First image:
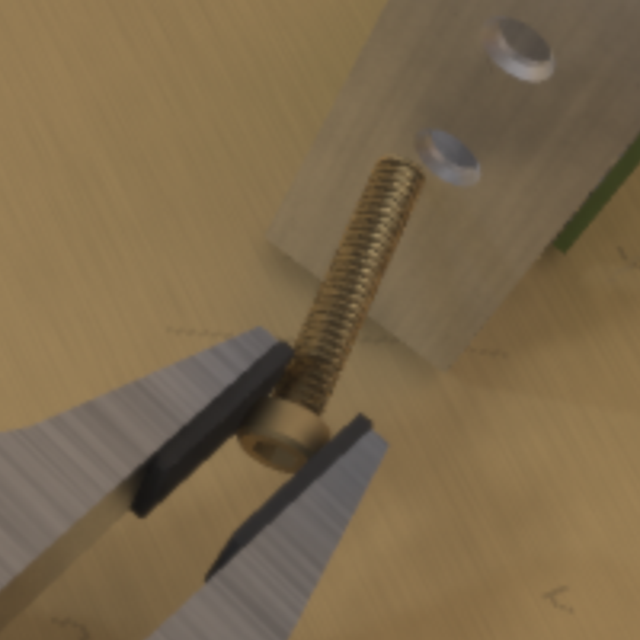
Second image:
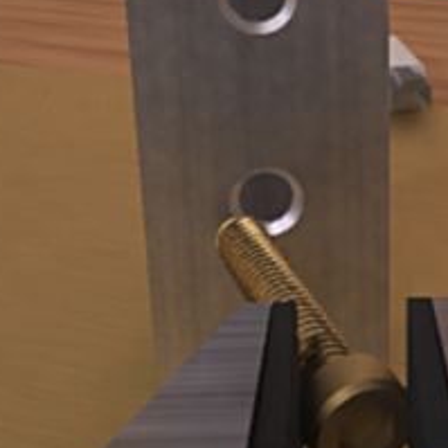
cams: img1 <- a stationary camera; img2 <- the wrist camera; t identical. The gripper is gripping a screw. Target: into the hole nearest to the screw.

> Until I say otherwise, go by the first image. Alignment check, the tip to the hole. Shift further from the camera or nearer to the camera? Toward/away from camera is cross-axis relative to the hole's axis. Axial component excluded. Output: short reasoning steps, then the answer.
The first image: tip at [401, 169], hole at [447, 157]
The second image: tip at [240, 238], hole at [266, 201]
Let g be the gap along the axis, d the offset away from the first image's camera, and s the offset to the right in the first image
s ≈ -3.0 mm
In the first image it looks 4.0 mm out along the axis: 0.85 g + 0.52 d = 4.0
In the second image it looks 3.8 mm out along the axis: 0.4 g + 0.91 d + 0.12 s = 3.8
Solving: g = 2.6 mm, d = 3.4 mm
=> Nearer
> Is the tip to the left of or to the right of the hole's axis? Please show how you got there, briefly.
Tip at [401, 169], hole at [447, 157]
Gap along the axis ≈ 2.7 mm
Pushed straight in, it lands at [415, 153]
Its miss has a component of 26.9 px to the left
Scale that way ≈ 9.07 px/mm
Offset = 26.9 / 9.07 = 3.0 mm
=> Left
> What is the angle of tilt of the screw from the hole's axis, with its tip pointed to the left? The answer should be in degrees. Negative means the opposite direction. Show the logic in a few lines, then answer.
Tip at [401, 169]
30 mm back along its center line: [301, 395]
If it were straight, that would be at [241, 356]
The difference has a component of 70.7 px to the right
At about 9.36 px/mm, that's 70.7 / 9.36 = 7.6 mm
Its rear end leans asin(7.6 / 30) = 15° that way, so its tip points to the left
=> 15
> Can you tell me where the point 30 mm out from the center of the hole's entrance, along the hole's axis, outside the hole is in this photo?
[286, 346]
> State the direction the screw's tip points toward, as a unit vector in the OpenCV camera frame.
[0.44, -0.85, 0.31]
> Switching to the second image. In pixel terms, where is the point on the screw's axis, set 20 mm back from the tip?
[295, 325]
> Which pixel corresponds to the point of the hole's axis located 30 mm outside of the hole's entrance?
[280, 339]
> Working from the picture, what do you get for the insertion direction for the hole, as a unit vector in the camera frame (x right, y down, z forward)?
[-0.13, -0.29, 0.95]
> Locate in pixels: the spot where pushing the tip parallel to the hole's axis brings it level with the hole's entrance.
[239, 228]
